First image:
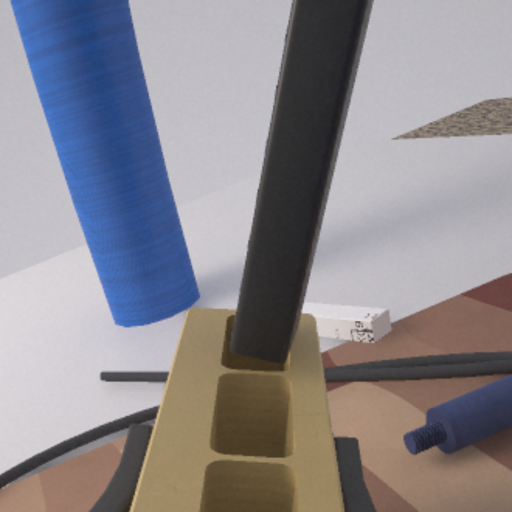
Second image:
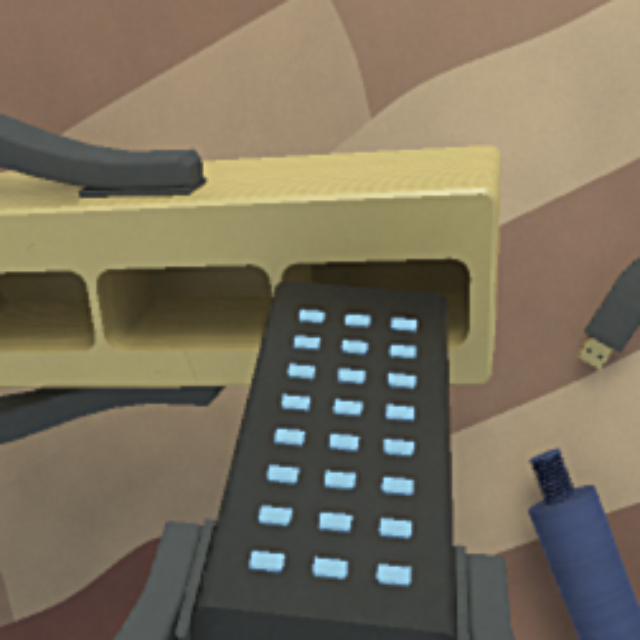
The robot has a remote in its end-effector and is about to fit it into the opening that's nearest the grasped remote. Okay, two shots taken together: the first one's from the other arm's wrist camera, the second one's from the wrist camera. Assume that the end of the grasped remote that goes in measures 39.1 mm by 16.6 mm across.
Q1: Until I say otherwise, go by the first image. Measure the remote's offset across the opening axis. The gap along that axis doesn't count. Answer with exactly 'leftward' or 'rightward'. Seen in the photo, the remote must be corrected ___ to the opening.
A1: leftward

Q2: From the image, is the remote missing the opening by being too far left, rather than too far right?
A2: No

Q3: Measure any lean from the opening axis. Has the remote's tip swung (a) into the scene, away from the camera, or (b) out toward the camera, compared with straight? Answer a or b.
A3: b

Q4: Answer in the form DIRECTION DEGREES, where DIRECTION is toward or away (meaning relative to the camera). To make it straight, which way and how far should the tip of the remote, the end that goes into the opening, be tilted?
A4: away 4

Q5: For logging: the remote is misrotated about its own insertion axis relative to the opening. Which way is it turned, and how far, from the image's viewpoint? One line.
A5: clockwise 8 degrees

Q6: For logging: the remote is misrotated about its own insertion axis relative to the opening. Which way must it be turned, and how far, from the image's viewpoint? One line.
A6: counterclockwise 8 degrees

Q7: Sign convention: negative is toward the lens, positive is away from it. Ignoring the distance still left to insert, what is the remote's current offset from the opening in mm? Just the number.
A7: -3.5

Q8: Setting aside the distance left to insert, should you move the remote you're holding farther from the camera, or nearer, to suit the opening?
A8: Farther

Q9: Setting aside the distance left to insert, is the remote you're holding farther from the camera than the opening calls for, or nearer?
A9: Nearer

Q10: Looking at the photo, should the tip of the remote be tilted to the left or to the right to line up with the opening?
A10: To the right.

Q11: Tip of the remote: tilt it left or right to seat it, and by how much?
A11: Right by 7°

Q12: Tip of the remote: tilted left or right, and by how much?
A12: Left by 7°
